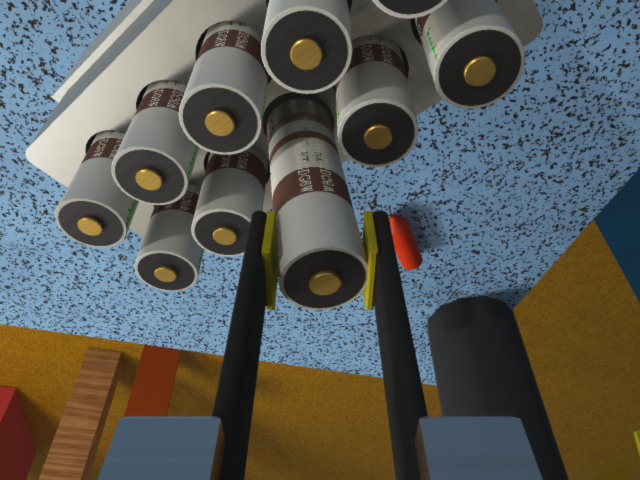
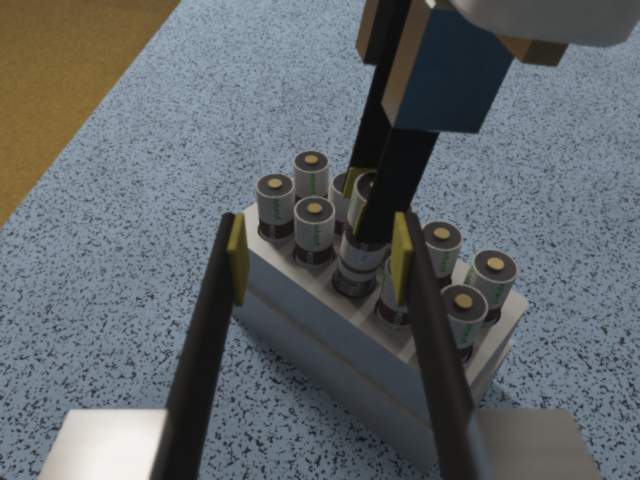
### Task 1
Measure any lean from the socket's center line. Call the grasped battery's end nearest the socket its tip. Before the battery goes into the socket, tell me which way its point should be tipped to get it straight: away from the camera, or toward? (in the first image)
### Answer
Toward
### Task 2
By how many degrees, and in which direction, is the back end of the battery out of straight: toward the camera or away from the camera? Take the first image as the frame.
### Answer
4°, toward the camera
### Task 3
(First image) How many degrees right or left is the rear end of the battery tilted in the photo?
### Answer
6° right.
